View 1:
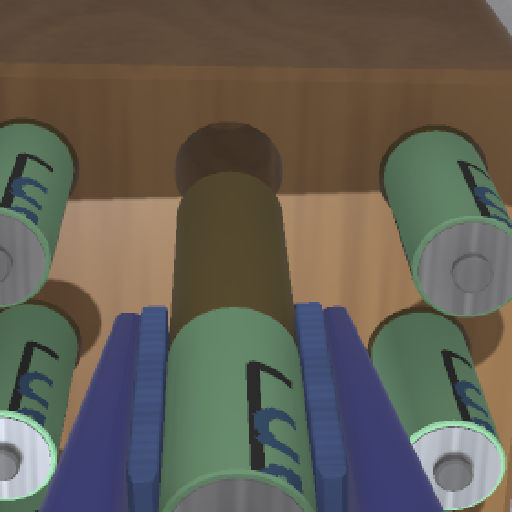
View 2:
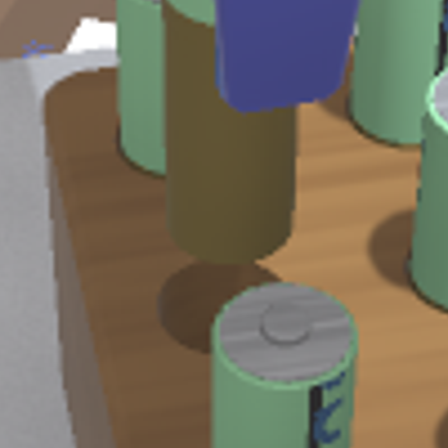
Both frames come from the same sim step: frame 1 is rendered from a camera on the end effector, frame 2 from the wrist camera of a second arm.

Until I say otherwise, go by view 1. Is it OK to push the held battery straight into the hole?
Yes. It's lined up and straight, so slide it straight in.
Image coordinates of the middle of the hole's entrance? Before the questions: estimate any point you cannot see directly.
[228, 171]
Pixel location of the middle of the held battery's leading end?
[229, 217]
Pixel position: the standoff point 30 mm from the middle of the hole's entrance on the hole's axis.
[232, 328]
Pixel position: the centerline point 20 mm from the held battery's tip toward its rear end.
[232, 331]
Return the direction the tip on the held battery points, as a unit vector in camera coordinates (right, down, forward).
[0.02, -0.31, 0.95]
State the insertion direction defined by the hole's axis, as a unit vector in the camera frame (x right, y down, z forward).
[0.02, -0.31, 0.95]
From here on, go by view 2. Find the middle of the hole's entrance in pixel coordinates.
[224, 305]
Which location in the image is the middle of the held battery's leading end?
[230, 223]
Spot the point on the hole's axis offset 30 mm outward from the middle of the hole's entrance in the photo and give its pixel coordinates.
[226, 29]
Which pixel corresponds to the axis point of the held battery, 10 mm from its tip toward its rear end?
[231, 131]
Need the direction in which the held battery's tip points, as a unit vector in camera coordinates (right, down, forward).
[0.01, 0.70, 0.72]
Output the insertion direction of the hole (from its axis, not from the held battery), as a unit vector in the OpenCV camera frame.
[0.02, 0.70, 0.72]
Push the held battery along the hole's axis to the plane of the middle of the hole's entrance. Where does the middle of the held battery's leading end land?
[229, 304]
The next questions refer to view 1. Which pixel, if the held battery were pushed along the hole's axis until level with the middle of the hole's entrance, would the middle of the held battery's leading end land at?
[228, 175]
